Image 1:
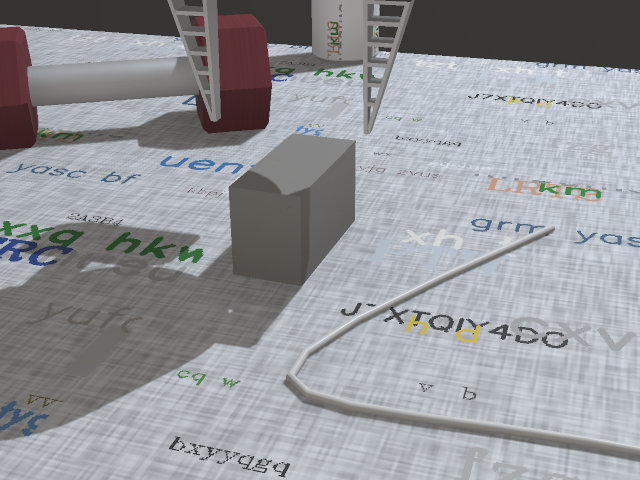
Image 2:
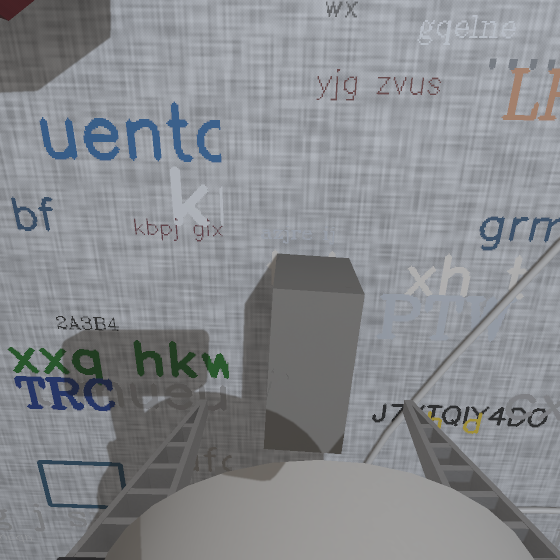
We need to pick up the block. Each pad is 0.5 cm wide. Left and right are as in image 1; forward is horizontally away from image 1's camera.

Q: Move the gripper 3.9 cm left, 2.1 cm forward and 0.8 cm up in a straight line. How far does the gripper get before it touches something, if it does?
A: All the way
